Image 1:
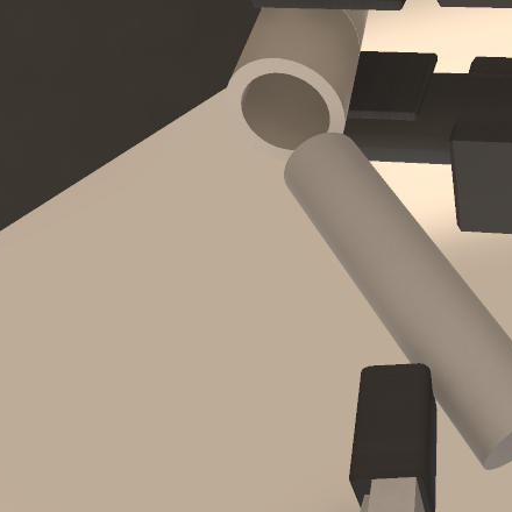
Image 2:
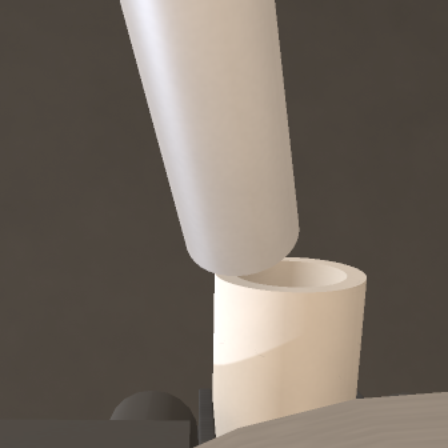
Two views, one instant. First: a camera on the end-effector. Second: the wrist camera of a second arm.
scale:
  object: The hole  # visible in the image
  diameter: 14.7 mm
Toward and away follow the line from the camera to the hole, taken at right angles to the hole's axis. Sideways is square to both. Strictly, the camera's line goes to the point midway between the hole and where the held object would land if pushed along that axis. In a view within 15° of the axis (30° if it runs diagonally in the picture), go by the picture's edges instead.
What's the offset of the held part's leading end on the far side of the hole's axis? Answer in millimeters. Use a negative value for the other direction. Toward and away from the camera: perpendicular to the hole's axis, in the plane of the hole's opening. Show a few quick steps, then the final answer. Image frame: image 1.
Image 1: tip at (321, 166), hole at (286, 113)
Image 2: tip at (242, 233), hole at (290, 273)
Let g be the gap along the axis, d the offset away from image 1's camera, and s the offset to the right in image 1
s ≈ 7.8 mm
In image 1 it looks 6.1 mm out along the axis: 0.56 g + 0.82 d - 0.05 s = 6.1
In image 2 it looks 4.5 mm out along the axis: 0.97 g + 0.08 d - 0.22 s = 4.5
Solving: g = 6.1 mm, d = 3.7 mm
Answer: 3.7
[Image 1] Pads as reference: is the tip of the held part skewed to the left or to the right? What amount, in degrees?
left, 32 degrees
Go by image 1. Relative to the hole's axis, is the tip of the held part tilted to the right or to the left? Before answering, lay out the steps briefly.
Tip at (321, 166)
50 mm back along its center line: (486, 386)
If it were straight, that would be at (265, 410)
The difference has a component of 211.5 px to the right
At about 7.47 px/mm, that's 211.5 / 7.47 = 28.3 mm
Its back end leans asin(28.3 / 50) = 34° that way, so its tip points to the left
Answer: left
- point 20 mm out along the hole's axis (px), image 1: (263, 186)
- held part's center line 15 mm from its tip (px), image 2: (222, 130)
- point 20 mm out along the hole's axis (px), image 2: (298, 110)
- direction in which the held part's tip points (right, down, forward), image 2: [0.16, 0.56, 0.82]
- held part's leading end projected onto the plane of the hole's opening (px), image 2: (240, 282)
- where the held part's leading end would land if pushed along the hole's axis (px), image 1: (326, 145)
